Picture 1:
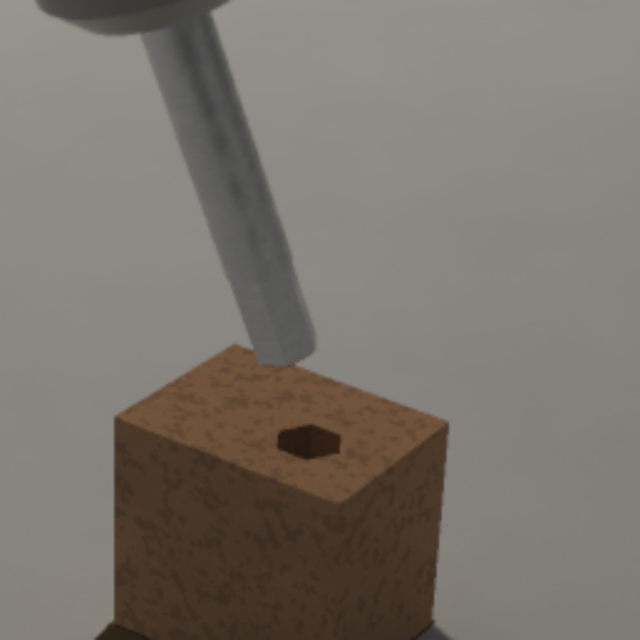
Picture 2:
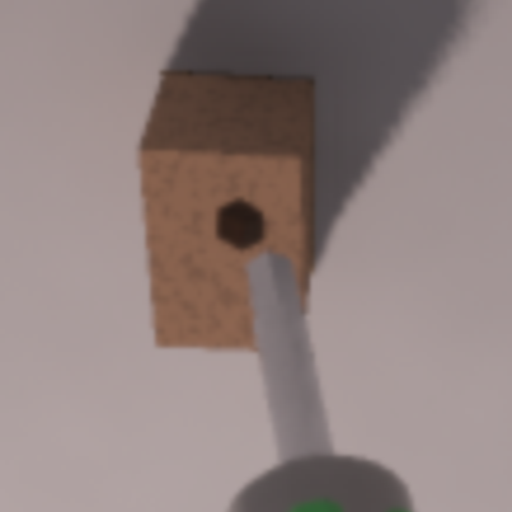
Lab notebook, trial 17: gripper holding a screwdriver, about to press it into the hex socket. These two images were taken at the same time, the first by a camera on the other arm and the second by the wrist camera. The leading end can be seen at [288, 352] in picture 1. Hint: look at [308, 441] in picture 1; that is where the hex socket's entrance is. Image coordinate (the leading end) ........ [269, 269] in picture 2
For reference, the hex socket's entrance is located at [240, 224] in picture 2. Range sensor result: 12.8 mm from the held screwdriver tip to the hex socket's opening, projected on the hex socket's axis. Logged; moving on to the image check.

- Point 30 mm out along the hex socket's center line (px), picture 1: [322, 179]
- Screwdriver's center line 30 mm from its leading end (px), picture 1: [196, 83]
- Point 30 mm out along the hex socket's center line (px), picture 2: [218, 336]
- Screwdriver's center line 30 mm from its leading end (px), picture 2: [303, 444]
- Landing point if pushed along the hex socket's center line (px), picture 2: [276, 224]
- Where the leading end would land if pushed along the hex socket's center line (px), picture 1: [284, 461]
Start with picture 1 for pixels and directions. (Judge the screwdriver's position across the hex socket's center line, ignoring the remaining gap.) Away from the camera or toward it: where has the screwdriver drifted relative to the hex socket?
Toward it
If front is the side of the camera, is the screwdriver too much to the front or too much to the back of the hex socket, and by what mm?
Too much to the front, 4.2 mm.
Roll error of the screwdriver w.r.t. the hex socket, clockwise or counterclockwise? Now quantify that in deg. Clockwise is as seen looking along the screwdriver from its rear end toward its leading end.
Counterclockwise, 3°
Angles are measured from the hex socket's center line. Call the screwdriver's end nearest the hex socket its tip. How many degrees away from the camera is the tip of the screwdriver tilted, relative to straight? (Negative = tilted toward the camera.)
2°
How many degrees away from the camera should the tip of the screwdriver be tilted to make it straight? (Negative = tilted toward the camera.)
-2°
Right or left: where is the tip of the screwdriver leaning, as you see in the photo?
right
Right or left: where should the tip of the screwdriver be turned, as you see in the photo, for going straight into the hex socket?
left
